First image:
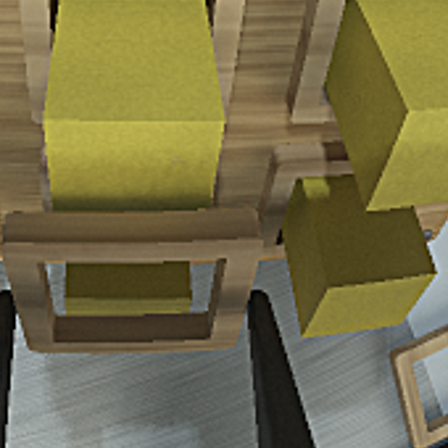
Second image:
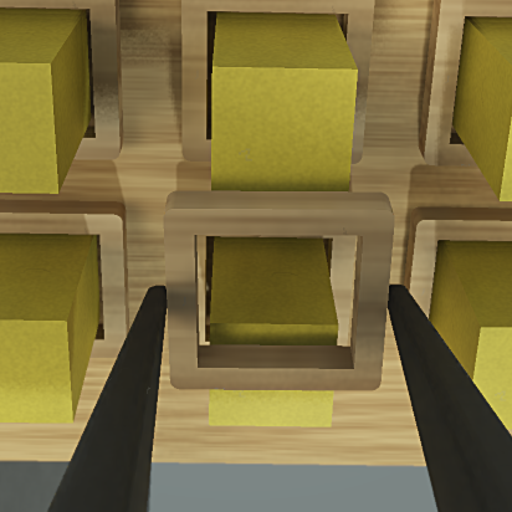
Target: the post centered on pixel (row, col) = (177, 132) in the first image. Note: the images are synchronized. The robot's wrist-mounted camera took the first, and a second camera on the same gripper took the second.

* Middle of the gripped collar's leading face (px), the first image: (131, 276)
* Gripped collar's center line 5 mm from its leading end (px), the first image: (131, 304)
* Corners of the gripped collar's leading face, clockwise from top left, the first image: (2, 209), (258, 205), (231, 321), (31, 325)
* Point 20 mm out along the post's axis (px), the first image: (134, 310)
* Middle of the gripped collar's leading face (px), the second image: (276, 282)
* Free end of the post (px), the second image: (272, 376)
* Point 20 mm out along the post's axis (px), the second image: (277, 467)
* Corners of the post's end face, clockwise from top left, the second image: (209, 323), (338, 325), (331, 426), (208, 425)
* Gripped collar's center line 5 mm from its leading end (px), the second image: (277, 302)
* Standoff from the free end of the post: 3 mm
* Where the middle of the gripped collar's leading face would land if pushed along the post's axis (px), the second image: (275, 271)
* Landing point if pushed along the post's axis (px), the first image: (131, 259)

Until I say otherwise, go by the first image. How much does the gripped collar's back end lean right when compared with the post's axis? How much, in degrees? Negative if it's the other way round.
1

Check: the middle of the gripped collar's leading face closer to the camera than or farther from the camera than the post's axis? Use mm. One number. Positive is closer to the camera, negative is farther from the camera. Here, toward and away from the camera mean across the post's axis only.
-21

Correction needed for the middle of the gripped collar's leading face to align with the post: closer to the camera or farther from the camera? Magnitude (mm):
Closer, 21 mm

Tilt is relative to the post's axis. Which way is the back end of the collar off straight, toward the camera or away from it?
Toward the camera, by 2°.

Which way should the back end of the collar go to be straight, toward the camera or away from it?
Away from the camera, by 2°.
